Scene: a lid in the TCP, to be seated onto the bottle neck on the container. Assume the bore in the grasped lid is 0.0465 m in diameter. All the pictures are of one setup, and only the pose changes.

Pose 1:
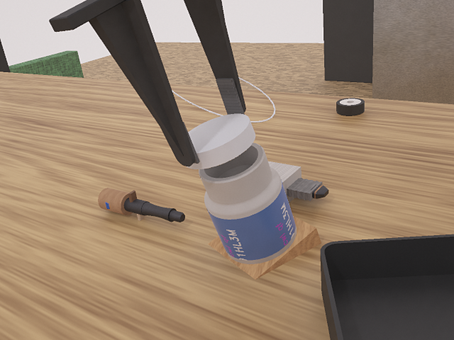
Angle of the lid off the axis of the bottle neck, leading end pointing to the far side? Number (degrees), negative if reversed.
-6
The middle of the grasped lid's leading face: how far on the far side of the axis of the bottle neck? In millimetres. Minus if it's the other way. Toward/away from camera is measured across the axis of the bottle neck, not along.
-3.3
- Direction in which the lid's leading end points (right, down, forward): [0.36, 0.83, 0.43]
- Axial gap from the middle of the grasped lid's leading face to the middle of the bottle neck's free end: 13.6 mm

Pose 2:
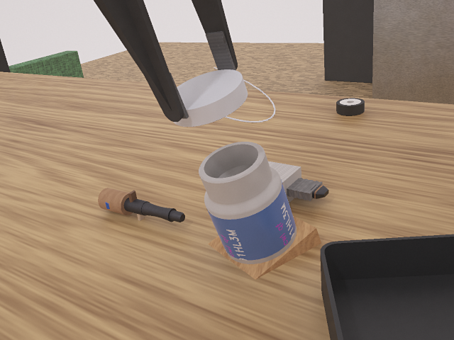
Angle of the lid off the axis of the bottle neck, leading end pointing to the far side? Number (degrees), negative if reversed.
0
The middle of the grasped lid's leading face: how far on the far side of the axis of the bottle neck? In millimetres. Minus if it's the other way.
0.0
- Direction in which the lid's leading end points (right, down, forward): [0.31, 0.79, 0.52]
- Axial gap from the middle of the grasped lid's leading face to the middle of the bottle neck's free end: 42.1 mm

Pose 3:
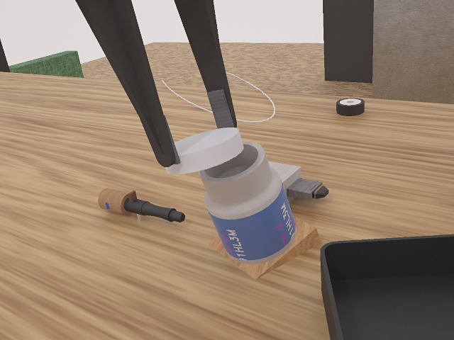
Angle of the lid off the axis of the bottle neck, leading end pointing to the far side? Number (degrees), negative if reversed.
-15
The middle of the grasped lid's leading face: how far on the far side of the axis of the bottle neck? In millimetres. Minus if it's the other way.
-16.5
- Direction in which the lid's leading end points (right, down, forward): [0.28, 0.92, 0.28]
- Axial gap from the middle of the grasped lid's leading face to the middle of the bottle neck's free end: 17.7 mm

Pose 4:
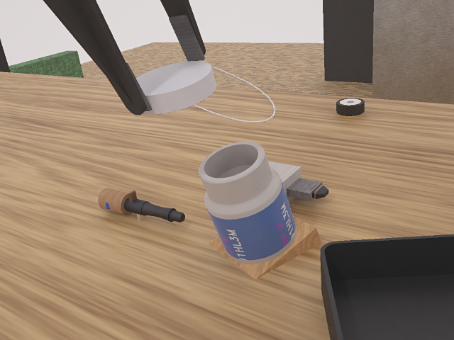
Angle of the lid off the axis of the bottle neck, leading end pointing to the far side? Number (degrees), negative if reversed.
-1
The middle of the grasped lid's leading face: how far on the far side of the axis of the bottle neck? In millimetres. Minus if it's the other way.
-9.0
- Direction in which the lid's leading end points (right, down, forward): [0.22, 0.84, 0.50]
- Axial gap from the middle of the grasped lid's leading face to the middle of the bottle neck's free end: 59.5 mm

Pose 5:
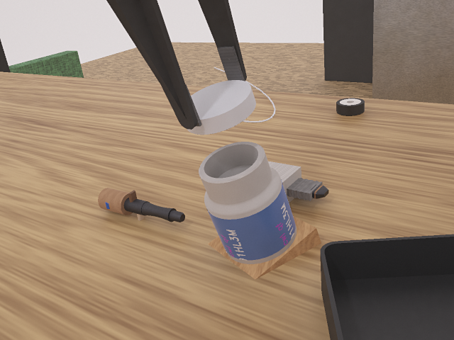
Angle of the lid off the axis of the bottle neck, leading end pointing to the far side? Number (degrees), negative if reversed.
1
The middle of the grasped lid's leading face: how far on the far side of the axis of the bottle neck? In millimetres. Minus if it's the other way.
17.3
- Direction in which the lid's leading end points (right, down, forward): [0.32, 0.78, 0.53]
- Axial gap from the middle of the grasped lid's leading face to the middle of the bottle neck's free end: 26.1 mm

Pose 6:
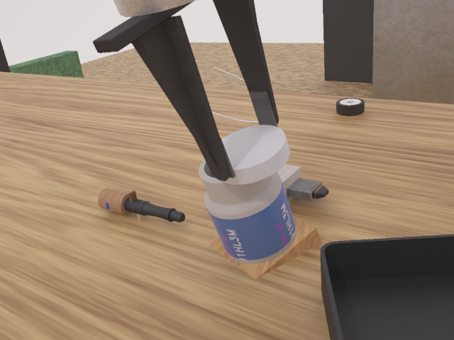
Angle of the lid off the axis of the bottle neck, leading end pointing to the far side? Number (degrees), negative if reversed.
0
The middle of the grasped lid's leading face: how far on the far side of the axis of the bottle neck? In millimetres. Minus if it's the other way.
-11.0
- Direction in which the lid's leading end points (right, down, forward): [0.31, 0.79, 0.52]
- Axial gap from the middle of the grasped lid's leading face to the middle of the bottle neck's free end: 0.8 mm

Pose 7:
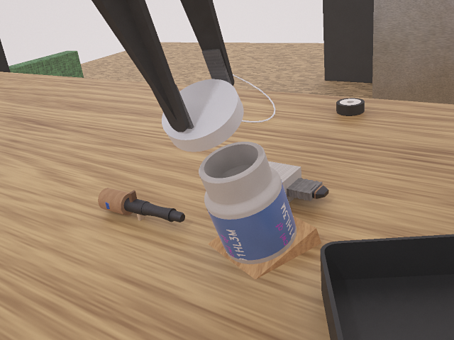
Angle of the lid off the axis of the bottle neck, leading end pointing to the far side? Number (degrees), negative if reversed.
16
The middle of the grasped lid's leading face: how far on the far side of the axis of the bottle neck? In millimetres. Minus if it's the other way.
-2.6
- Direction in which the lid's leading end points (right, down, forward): [0.34, 0.59, 0.74]
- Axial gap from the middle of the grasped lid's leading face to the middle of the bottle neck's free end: 34.5 mm

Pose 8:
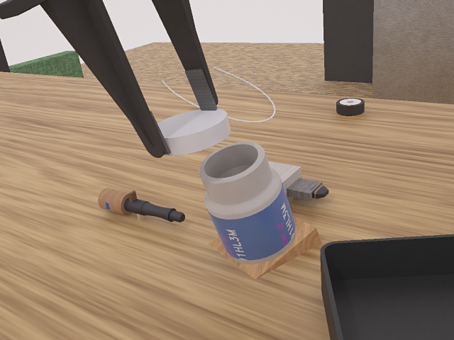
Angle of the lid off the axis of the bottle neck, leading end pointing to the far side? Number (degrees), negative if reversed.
-8
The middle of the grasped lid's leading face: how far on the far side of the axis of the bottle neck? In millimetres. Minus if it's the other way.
-5.9
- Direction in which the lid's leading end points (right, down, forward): [0.22, 0.90, 0.39]
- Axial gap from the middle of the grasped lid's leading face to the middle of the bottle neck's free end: 27.8 mm
